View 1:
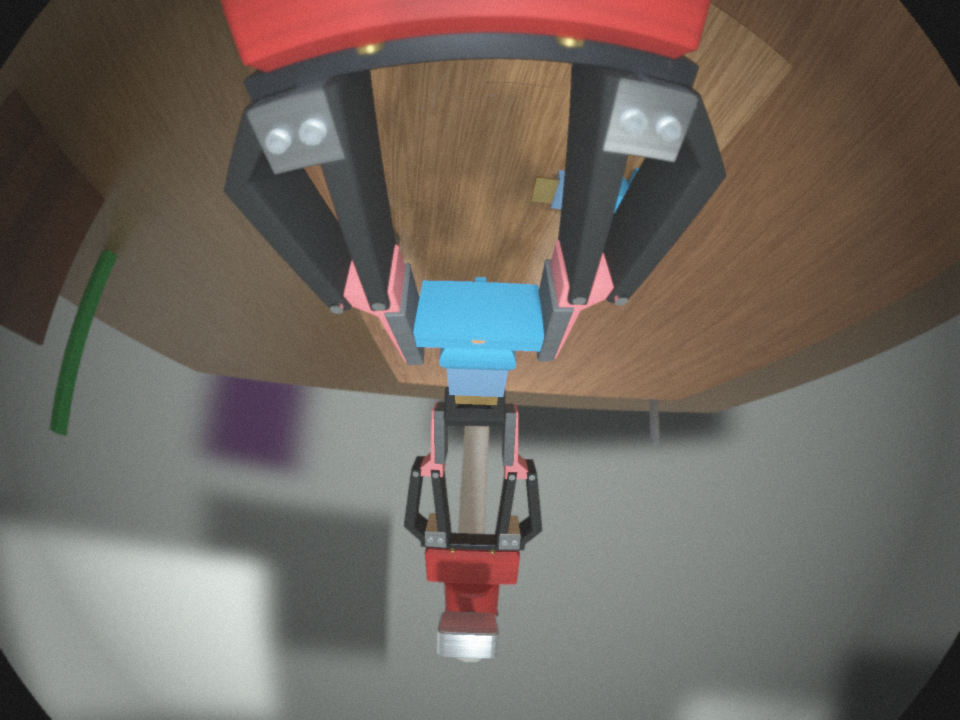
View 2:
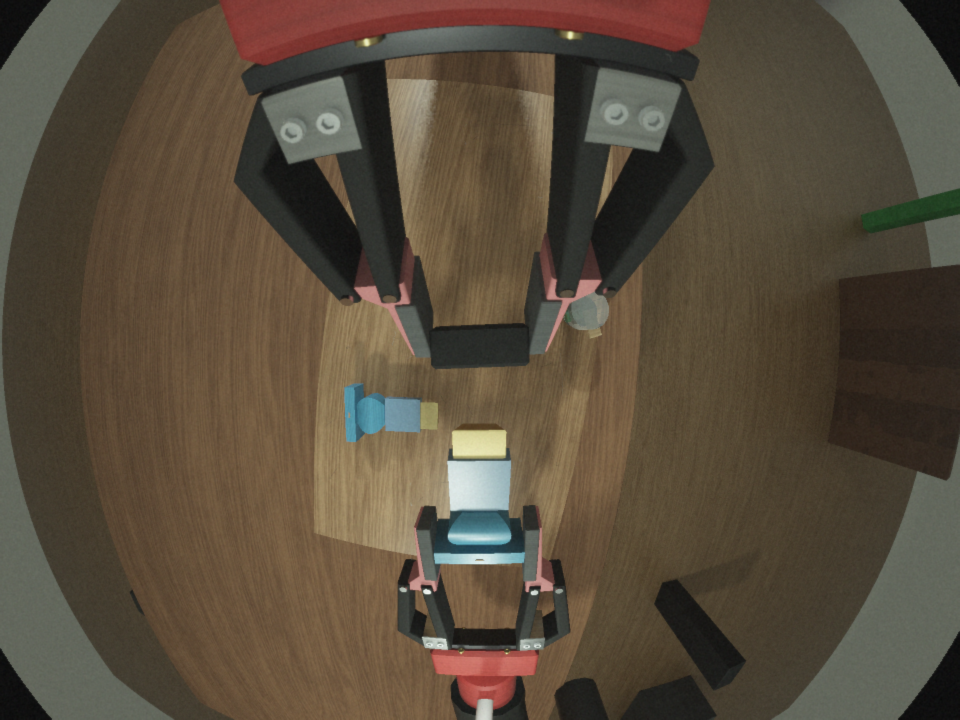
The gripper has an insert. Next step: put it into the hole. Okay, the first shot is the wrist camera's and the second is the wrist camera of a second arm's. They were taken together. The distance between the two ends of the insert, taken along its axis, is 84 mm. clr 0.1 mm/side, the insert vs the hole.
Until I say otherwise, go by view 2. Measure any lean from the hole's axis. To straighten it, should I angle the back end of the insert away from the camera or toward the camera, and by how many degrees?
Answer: Toward the camera, 8 degrees
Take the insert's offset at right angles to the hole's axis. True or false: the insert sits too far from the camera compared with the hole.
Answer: False
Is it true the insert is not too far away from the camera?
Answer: Yes
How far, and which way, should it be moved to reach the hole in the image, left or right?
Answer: 2.4 mm right
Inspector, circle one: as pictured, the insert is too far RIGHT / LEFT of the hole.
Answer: Left
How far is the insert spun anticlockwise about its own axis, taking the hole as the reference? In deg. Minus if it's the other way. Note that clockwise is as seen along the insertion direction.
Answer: -1
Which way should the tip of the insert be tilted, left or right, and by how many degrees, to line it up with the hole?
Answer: Left, 2 degrees
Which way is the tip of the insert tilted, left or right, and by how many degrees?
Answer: Right, 2 degrees
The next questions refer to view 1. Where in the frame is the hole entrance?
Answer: (474, 403)
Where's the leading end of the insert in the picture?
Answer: (476, 399)
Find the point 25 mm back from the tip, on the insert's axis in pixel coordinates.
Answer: (477, 379)
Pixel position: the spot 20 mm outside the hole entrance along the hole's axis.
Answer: (473, 393)
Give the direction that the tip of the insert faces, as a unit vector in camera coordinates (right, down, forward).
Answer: [-0.01, 0.55, 0.84]
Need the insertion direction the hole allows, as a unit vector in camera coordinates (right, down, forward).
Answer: [0.03, 0.43, 0.90]
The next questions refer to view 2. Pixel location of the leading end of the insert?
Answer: (479, 426)
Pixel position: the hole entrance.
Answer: (481, 362)
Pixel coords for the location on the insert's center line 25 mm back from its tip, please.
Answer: (479, 469)
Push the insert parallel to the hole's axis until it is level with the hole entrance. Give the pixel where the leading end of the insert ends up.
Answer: (476, 366)
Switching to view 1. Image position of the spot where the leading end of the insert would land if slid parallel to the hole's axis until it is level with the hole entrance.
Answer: (477, 412)
